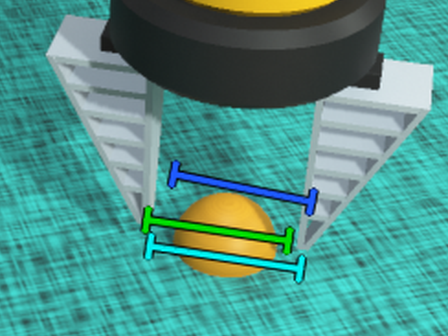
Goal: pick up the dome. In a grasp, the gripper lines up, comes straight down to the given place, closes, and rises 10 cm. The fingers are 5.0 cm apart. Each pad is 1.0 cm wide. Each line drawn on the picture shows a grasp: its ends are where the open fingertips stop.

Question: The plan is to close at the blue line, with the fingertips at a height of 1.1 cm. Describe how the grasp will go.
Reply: The fingers miss it, and close on air.
